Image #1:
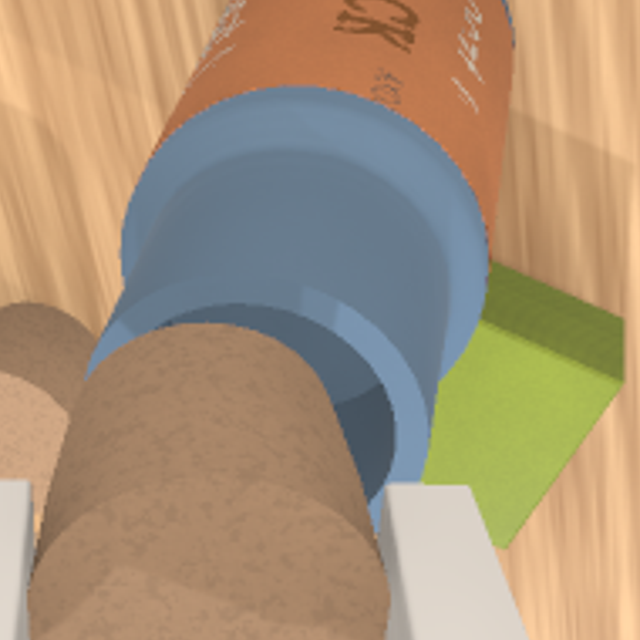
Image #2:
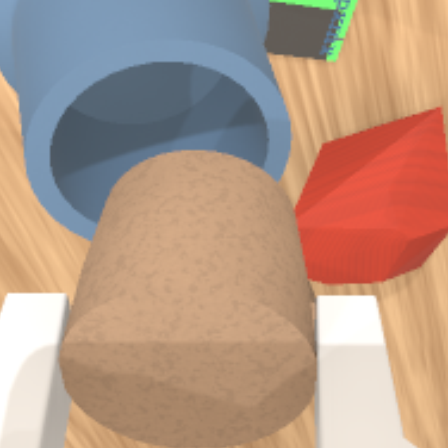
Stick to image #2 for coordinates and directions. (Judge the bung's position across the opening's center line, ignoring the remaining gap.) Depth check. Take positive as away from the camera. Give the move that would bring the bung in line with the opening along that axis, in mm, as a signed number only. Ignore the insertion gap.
-5.6
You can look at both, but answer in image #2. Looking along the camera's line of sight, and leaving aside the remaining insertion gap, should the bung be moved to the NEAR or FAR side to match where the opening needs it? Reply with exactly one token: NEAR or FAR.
NEAR
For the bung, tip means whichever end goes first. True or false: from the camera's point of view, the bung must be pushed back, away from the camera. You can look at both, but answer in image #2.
False
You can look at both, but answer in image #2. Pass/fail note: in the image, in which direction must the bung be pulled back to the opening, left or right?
Left
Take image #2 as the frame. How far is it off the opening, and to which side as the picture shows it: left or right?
3.0 mm to the right
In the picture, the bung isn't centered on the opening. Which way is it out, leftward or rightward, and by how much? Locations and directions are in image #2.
Rightward, 3.0 mm
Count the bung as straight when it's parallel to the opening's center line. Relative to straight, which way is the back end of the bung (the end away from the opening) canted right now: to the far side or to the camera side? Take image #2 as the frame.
Camera side
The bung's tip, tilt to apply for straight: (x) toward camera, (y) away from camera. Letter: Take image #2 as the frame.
x
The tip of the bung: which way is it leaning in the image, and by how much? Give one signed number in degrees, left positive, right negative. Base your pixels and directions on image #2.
-13°
